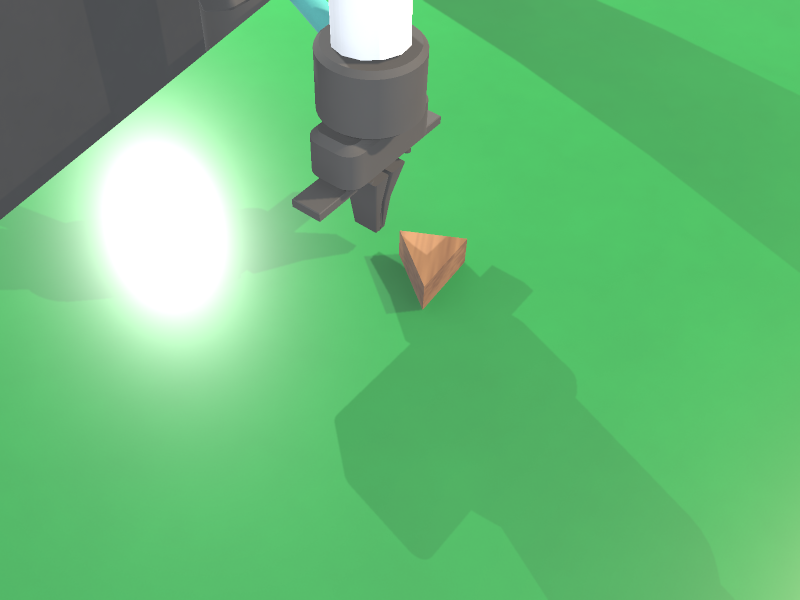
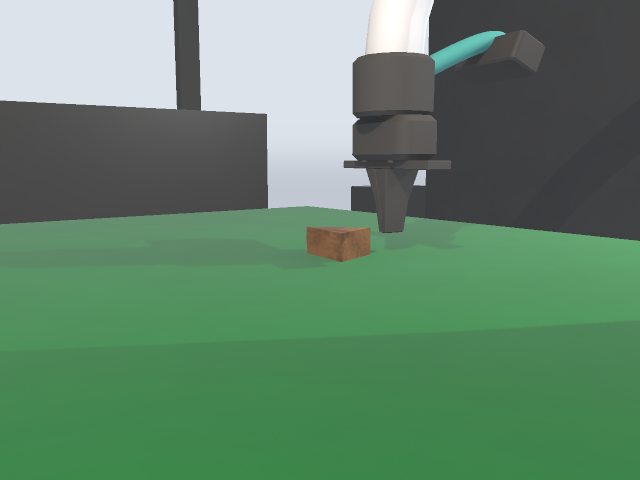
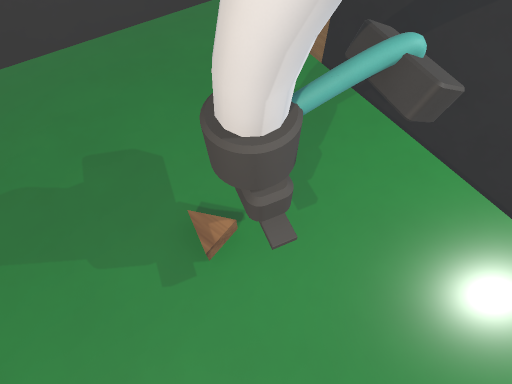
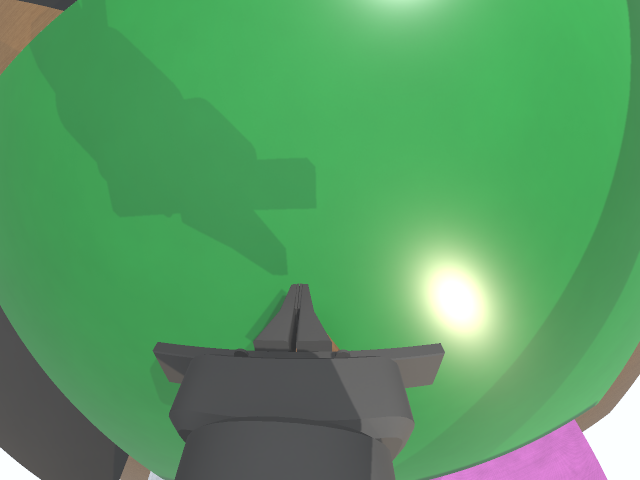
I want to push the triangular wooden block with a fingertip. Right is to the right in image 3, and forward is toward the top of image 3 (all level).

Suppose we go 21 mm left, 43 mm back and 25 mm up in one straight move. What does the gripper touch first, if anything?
Nothing
